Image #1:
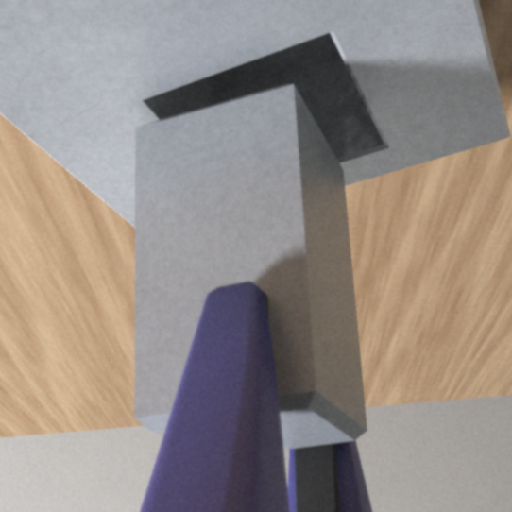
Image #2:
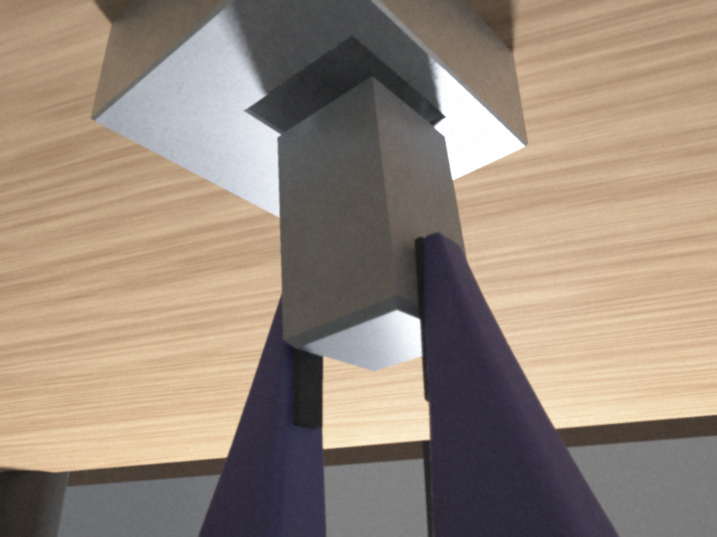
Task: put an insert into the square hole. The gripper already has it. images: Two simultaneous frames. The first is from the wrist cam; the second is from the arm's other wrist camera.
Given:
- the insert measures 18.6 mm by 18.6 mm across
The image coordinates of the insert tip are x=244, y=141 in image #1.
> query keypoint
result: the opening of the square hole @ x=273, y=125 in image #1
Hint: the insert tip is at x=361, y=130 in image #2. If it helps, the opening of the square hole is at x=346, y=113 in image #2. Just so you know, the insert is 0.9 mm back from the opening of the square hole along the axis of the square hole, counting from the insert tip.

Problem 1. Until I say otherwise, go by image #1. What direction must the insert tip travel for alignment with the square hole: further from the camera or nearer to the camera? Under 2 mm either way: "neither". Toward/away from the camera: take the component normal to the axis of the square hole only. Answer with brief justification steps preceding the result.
Image #1: tip at x=244, y=141, square hole at x=273, y=125
Image #2: tip at x=361, y=130, square hole at x=346, y=113
Let g be the gap along the axis, d the offset away from image #1's camera, and s the offset to the right in image #1
s ≈ -3.5 mm
In image #1 it looks 1.4 mm out along the axis: 0.8 g + 0.61 d + 0.01 s = 1.4
In image #2 it looks 2.4 mm across the axis (right is positive): 0.93 d - 0.37 s = 2.4
Solving: g = 0.9 mm, d = 1.2 mm
=> neither
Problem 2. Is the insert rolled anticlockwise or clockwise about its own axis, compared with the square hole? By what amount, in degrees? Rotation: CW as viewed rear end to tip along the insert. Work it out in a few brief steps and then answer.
Across its tip, its midline runs from x=183, y=157 to x=310, y=124
Matched to the square hole, that would run from x=183, y=158 to x=309, y=123
So it's rolled about 2° clockwise
=> clockwise, 2°
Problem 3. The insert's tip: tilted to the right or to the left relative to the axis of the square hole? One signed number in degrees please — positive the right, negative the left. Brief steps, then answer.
Tip at x=244, y=141
10 mm back along its center line: x=248, y=217
If it were straight, that would be at x=251, y=214
The difference has a component of 3.0 px to the left
At about 8.84 px/mm, that's 3.0 / 8.84 = 0.3 mm
Its rear end leans asin(0.3 / 10) = 2° that way, so its tip points to the right
=> 2
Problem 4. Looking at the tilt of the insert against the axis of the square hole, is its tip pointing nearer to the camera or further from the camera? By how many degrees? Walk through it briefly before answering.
If it were straight, the insert would be seen about 54° from end-on
It's seen about 57° from end-on
Its rear end leans 57 - 54 = 3° further from the camera, so its tip points nearer to the camera
=> nearer, 3°
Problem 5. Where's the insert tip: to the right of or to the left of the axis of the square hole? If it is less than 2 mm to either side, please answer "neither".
left
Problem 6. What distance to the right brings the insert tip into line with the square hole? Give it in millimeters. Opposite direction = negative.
3.5
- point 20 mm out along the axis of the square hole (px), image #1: x=289, y=278
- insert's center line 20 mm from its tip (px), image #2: x=373, y=242
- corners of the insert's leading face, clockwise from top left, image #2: x=288, y=130, x=369, y=78, x=433, y=130, x=355, y=173
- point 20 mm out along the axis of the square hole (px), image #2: x=346, y=226
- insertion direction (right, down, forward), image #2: [-0.01, -0.89, 0.46]
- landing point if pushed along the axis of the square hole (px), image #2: x=361, y=125
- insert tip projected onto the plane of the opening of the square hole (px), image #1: x=244, y=134
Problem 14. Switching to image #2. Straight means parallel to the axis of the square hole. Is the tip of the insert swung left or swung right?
It's swung left.
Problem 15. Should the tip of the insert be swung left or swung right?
It should be swung right.
